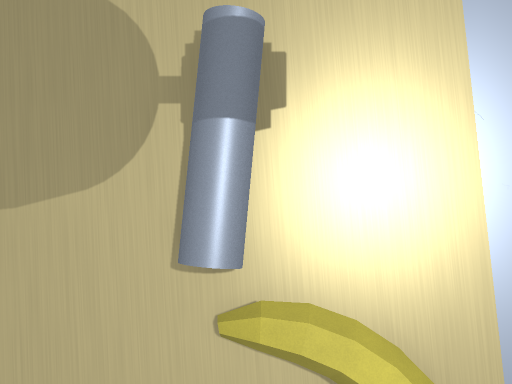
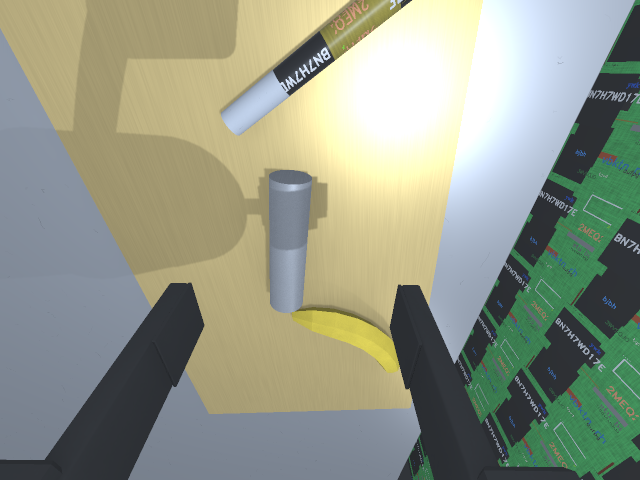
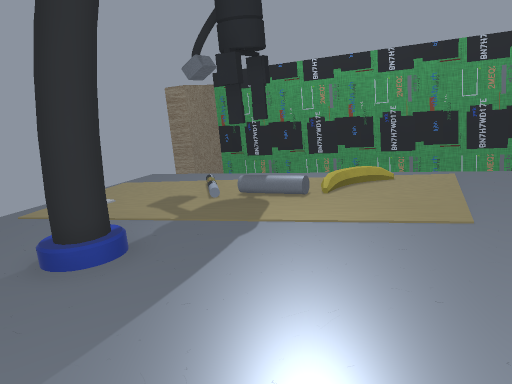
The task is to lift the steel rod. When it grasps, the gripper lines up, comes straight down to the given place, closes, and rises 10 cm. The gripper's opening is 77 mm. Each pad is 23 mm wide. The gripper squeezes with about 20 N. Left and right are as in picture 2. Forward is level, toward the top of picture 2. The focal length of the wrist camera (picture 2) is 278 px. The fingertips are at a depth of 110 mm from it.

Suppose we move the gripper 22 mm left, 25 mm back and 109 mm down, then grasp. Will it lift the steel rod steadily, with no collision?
Yes

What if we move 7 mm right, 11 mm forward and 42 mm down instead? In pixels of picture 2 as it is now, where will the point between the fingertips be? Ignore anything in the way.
(316, 229)

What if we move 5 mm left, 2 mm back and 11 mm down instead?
(286, 290)

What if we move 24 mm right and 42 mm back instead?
(349, 370)

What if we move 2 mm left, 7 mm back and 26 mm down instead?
(296, 278)

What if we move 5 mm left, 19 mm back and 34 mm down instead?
(292, 284)

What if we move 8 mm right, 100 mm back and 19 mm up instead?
(316, 470)

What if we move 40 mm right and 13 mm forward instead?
(403, 280)

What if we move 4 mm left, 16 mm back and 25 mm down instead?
(292, 292)
